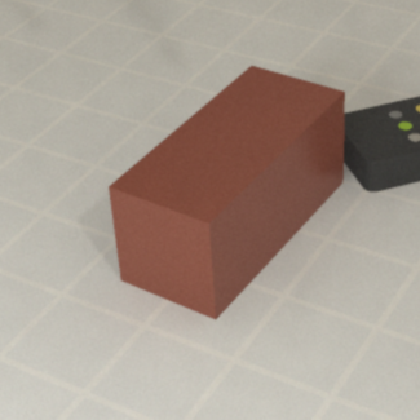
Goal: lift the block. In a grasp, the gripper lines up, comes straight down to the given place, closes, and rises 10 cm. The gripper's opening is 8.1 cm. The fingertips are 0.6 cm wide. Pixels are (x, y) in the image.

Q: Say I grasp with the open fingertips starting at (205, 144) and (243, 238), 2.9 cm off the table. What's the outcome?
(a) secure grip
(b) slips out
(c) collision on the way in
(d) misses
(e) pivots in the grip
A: c
